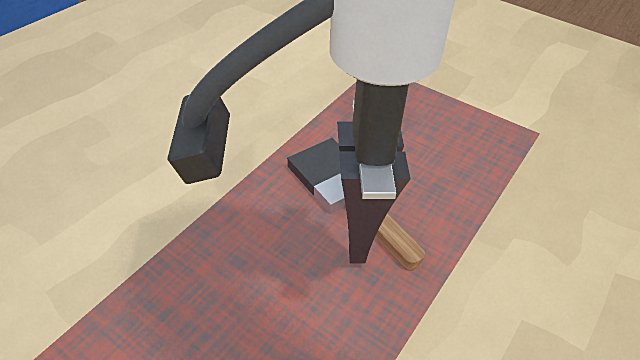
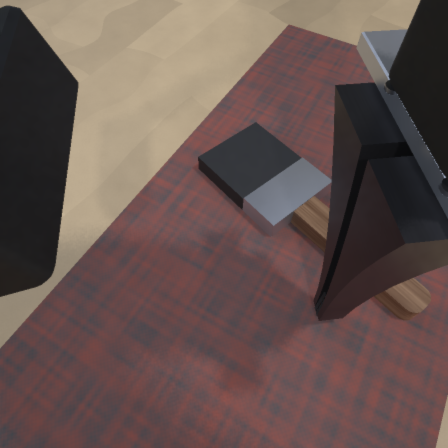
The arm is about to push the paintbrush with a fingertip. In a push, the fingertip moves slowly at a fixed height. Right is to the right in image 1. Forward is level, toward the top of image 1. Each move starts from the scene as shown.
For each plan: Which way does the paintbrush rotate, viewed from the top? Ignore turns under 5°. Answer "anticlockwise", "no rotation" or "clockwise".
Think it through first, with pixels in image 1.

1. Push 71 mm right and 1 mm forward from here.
Center of mass: (348, 191)
Path: (356, 258) to (444, 258)
Looking along the push, its line passes 72 mm right of the center of mass.
Pushing on the right turns it counterclockwise.
Answer: anticlockwise

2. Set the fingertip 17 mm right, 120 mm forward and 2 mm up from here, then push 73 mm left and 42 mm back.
Center of mass: (348, 191)
Path: (368, 153) to (292, 184)
Looking along the push, its line passes 31 mm right of the center of mass.
Pushing on the right turns it counterclockwise.
Answer: anticlockwise

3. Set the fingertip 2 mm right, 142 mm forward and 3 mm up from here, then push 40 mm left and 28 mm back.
Center of mass: (348, 191)
Path: (351, 137) to (311, 156)
Looking along the push, its line passes 55 mm right of the center of mass.
Pushing on the right turns it counterclockwise.
Answer: anticlockwise

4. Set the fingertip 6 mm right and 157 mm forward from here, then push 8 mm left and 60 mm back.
Center of mass: (348, 191)
Path: (355, 130) to (350, 172)
Looking along the push, its line passes 1 mm right of the center of mass.
The fingertip meets that side 48° from head-on, so it slides along it, and the force ends up right of the center of mass.
That turns it counterclockwise.
Answer: anticlockwise

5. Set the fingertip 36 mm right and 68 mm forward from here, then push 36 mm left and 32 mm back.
Center of mass: (348, 191)
Path: (392, 196) to (354, 223)
Looking along the push, its line passes 29 mm left of the center of mass.
Pushing on the left turns it clockwise.
Answer: clockwise
